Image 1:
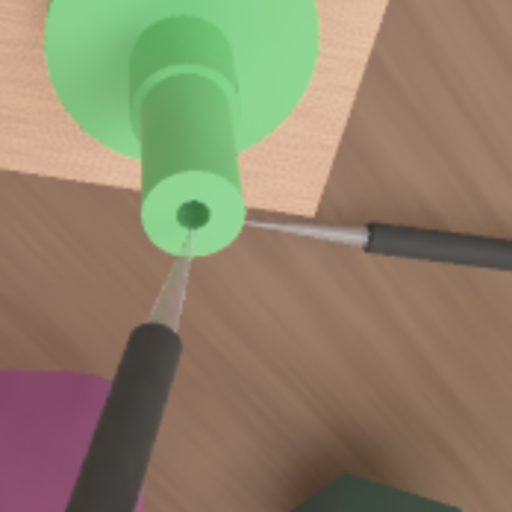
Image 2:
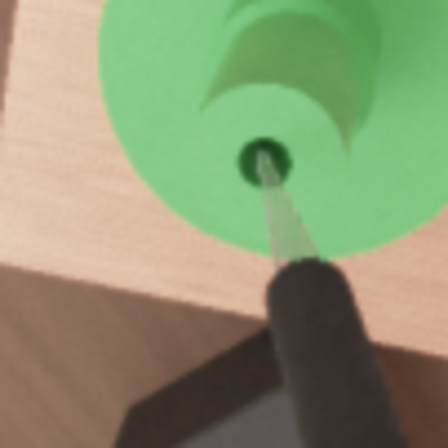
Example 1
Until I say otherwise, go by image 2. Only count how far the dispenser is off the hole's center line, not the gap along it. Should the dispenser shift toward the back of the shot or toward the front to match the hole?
Toward the back
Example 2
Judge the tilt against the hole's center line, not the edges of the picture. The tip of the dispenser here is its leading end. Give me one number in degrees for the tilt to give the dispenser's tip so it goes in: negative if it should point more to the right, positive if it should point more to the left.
-13°
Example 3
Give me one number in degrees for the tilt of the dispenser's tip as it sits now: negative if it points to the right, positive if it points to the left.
+13°
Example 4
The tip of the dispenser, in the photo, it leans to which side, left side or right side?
left
